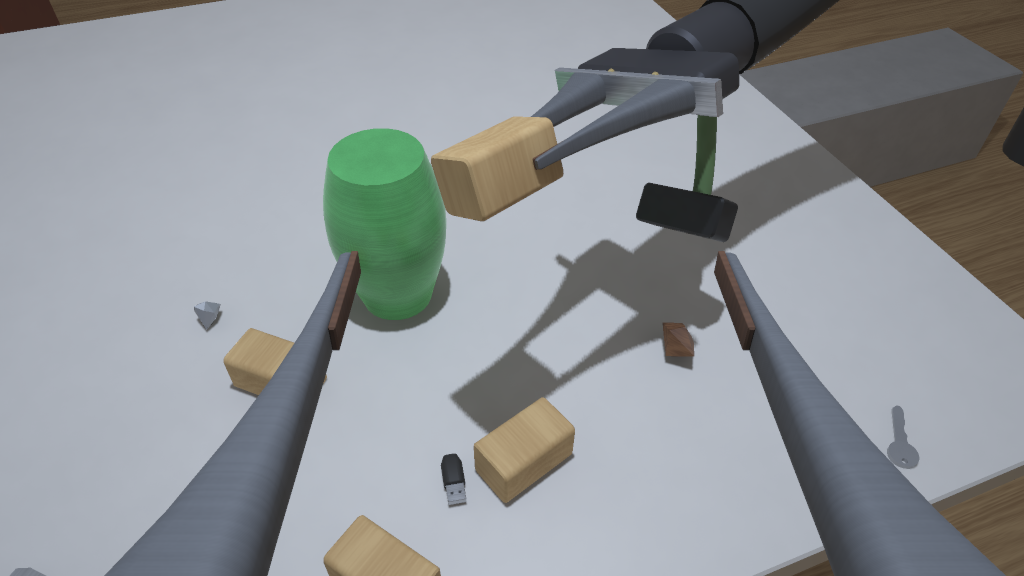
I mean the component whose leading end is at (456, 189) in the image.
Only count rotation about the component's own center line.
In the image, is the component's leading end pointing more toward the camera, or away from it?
toward
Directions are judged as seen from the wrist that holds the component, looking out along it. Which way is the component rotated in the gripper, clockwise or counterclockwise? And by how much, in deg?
clockwise, 5°
